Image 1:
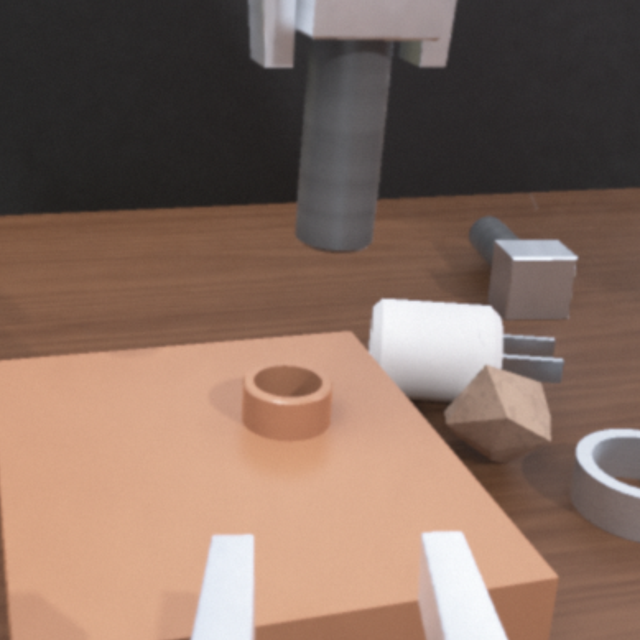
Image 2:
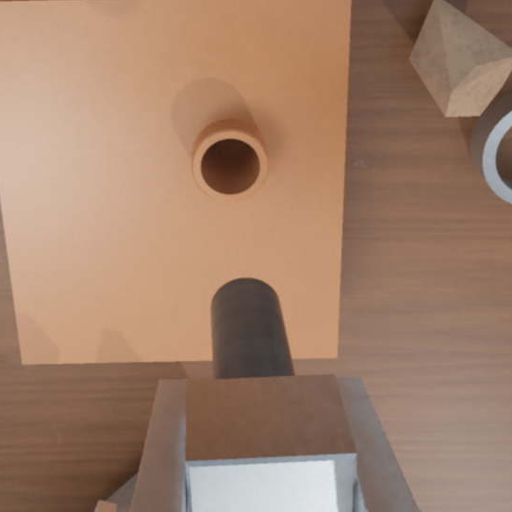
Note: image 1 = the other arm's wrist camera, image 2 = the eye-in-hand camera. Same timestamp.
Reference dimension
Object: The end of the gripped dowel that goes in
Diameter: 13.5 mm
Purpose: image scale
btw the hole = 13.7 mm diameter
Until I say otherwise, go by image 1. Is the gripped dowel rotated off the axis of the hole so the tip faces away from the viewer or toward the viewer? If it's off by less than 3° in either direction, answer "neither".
neither
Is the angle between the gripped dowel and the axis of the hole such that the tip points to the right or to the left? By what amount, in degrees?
left, 1°
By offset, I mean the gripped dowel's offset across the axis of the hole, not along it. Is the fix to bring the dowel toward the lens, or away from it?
Away from the lens, 14.4 mm.
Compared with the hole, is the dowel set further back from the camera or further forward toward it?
Further forward
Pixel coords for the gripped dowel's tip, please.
(333, 241)
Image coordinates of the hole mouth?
(287, 381)
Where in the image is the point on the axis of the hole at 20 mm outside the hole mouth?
(292, 287)
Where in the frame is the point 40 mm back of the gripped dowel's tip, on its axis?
(354, 7)
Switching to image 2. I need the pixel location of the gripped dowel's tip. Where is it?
(245, 305)
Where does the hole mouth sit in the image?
(230, 167)
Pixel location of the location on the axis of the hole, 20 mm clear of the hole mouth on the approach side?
(232, 200)
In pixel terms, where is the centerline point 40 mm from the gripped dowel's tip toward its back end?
(263, 451)
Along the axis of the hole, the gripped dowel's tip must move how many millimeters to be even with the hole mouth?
34.8 mm
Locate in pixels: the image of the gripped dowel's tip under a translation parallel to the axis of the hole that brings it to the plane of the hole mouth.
(238, 229)
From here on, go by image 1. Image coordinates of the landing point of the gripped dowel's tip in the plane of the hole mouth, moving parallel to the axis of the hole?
(321, 418)
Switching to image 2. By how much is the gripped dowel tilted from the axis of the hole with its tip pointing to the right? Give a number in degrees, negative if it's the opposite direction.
-1
